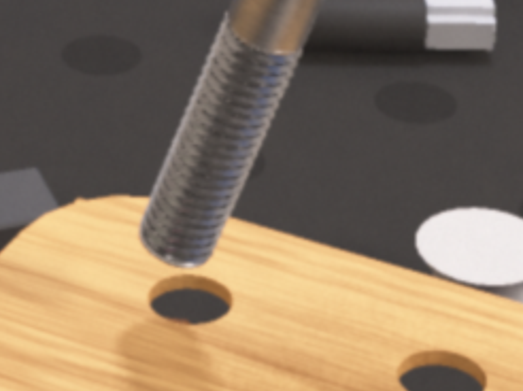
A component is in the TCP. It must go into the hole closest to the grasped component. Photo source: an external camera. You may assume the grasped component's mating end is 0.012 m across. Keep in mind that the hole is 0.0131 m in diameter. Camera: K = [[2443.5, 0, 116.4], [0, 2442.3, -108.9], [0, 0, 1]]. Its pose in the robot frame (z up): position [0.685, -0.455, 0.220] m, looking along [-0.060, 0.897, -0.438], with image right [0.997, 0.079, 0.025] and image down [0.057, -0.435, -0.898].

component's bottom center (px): [174, 243]
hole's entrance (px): [190, 299]
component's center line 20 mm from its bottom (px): [217, 141]
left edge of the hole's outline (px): [147, 297]
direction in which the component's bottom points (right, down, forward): [-0.30, 0.81, 0.51]
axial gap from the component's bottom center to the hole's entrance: 13.3 mm
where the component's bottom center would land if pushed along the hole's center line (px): [171, 316]
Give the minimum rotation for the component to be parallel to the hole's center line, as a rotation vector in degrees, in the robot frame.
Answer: [-5, -17, 0]
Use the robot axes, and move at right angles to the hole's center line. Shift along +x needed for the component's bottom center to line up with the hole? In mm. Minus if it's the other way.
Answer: 2.6
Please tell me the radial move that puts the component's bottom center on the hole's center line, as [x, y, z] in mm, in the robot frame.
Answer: [2.6, 4.8, 0.0]
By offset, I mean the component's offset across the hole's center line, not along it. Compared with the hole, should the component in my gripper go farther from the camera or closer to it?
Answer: It should go farther from the camera.
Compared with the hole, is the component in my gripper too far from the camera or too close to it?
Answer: It's too close to the camera.
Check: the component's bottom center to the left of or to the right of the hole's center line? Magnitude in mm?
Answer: 2.8 mm left
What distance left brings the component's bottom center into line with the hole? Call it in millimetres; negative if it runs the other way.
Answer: -2.8
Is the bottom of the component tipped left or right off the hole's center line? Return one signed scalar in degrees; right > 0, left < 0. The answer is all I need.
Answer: -16
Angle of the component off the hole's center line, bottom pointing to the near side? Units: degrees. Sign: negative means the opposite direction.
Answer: -5
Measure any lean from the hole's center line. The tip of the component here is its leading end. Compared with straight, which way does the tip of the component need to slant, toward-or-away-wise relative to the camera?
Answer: Toward the camera
